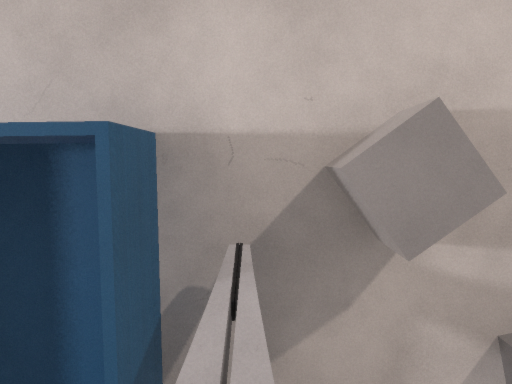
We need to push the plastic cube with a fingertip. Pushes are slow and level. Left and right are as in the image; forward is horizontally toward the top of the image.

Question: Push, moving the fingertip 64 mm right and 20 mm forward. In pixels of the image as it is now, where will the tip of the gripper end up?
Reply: (409, 199)

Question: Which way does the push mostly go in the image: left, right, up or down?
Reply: right

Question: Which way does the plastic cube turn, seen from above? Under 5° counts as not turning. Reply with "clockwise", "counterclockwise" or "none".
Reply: counterclockwise
